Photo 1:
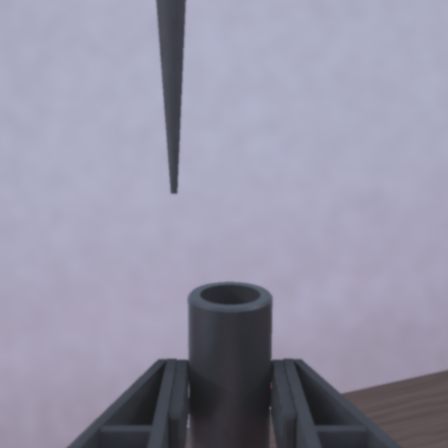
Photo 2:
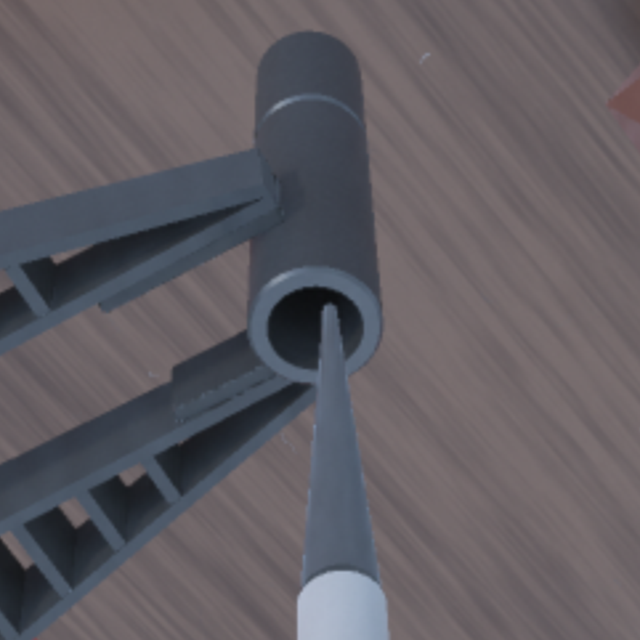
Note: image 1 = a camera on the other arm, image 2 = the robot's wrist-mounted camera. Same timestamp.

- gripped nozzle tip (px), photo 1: [174, 193]
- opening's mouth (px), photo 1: [230, 294]
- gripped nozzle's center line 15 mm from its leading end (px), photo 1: [172, 98]
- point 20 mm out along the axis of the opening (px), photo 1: [230, 168]
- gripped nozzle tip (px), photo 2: [329, 310]
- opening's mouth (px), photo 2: [315, 328]
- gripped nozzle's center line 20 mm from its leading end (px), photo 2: [334, 437]
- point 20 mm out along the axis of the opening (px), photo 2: [318, 443]
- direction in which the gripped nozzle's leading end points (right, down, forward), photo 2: [-0.03, -0.49, 0.87]
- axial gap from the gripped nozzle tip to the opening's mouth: 15.0 mm
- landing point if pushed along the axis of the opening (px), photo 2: [326, 231]
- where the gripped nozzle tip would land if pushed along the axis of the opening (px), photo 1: [175, 282]

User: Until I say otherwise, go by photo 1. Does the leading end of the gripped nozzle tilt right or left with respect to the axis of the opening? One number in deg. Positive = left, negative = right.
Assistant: 0

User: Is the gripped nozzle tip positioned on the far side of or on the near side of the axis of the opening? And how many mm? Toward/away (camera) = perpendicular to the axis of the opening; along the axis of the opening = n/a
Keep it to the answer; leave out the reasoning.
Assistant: 6.2 mm to the far side
